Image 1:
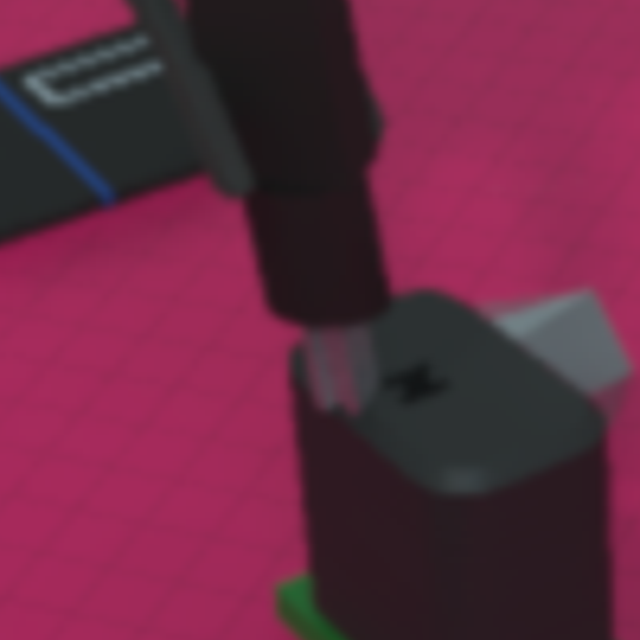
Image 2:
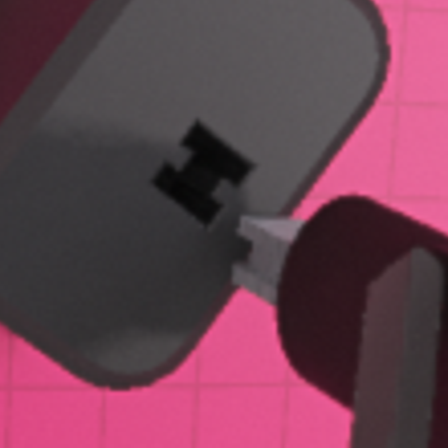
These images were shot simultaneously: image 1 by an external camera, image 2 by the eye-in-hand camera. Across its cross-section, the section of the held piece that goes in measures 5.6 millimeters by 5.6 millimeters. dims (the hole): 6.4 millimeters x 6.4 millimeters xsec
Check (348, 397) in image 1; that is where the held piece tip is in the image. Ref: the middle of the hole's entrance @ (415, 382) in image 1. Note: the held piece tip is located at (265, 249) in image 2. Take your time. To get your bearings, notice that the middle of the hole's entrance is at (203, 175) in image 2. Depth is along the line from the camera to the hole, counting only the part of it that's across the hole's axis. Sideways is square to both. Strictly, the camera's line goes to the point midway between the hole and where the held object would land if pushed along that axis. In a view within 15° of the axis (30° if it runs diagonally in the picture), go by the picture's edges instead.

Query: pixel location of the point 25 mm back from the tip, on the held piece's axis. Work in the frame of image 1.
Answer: (312, 223)

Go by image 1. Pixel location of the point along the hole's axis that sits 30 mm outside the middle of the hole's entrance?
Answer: (398, 161)

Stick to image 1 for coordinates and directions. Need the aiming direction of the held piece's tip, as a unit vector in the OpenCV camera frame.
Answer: [0.20, 0.77, 0.61]

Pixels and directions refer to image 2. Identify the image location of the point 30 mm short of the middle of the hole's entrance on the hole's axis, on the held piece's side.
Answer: (334, 239)

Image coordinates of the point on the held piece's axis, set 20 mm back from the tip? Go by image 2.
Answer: (374, 311)

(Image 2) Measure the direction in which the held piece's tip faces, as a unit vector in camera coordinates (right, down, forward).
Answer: [-0.56, -0.24, 0.80]

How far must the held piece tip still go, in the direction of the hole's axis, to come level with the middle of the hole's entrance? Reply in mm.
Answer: 0 mm

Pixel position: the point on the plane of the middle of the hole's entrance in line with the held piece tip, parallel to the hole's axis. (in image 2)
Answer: (263, 248)

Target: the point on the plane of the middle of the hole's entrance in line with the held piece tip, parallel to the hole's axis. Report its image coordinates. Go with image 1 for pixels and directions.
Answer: (348, 400)

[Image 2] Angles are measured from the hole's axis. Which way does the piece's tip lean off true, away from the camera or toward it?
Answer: Toward

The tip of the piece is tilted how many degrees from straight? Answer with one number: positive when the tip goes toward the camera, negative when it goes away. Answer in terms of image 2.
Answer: +6°

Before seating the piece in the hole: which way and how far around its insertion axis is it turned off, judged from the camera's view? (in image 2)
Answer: counterclockwise 32°

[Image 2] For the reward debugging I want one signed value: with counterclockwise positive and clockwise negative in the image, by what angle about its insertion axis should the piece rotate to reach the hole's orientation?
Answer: -32°

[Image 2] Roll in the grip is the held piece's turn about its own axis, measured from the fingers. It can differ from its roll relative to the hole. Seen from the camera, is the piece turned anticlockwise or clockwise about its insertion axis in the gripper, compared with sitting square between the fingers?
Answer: Anticlockwise

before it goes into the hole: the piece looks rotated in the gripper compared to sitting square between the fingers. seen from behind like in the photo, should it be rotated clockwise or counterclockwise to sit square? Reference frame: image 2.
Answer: clockwise

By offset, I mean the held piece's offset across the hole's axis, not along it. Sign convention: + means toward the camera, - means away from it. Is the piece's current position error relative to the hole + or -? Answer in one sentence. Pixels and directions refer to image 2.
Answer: The error is -.

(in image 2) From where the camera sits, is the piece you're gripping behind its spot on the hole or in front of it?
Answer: Behind

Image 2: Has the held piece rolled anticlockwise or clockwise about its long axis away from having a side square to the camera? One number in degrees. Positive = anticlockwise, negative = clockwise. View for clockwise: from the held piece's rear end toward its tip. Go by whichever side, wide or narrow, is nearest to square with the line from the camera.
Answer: 25

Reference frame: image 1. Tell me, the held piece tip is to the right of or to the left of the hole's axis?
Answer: Left

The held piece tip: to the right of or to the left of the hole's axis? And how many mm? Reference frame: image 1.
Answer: 8 mm left
